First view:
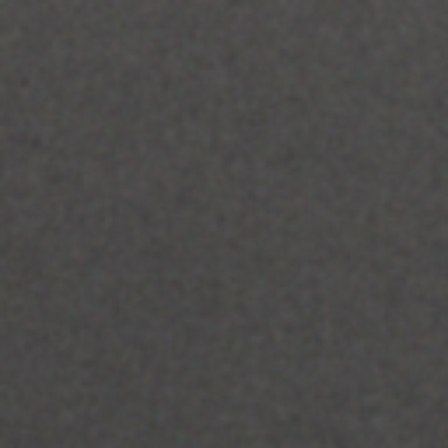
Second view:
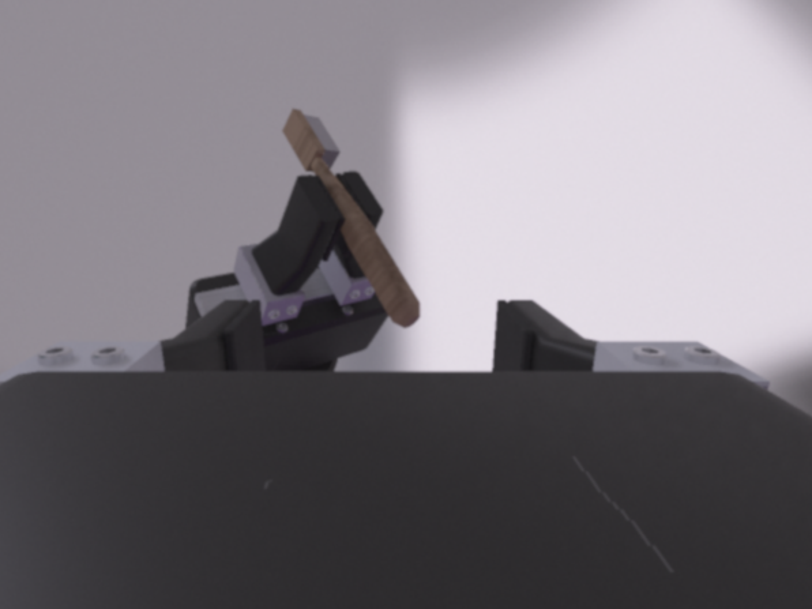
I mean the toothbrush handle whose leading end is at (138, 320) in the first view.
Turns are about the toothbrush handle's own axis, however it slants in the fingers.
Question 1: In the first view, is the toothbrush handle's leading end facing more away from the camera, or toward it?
away
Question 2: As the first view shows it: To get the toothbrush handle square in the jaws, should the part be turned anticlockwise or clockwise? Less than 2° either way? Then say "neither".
clockwise
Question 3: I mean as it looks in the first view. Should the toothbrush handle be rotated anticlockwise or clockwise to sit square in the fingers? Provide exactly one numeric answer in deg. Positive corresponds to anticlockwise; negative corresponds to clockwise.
-12
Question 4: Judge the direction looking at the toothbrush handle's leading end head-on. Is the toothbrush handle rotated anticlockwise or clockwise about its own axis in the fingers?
clockwise
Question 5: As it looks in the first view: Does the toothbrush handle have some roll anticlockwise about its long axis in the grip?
yes
